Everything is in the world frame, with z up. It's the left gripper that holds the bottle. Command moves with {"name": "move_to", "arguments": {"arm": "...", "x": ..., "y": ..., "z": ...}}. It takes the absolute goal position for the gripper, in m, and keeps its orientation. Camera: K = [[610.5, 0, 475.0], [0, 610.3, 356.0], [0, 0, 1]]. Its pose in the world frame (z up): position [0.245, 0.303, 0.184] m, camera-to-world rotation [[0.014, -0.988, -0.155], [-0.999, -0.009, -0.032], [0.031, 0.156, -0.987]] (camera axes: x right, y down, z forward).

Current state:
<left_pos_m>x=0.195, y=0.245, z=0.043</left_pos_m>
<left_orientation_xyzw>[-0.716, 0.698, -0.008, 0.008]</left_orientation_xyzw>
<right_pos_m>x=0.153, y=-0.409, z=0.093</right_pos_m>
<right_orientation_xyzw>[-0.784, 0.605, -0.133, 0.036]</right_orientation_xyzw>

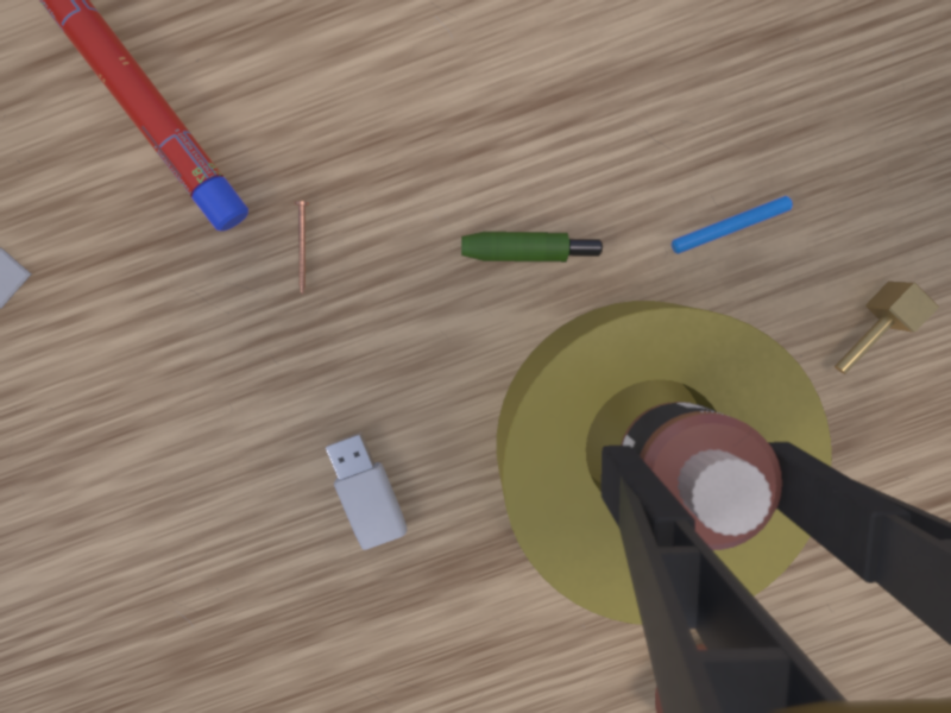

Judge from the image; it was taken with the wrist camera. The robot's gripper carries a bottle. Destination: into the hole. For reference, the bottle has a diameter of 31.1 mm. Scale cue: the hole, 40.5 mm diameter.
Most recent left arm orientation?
[-0.716, 0.698, -0.008, 0.008]
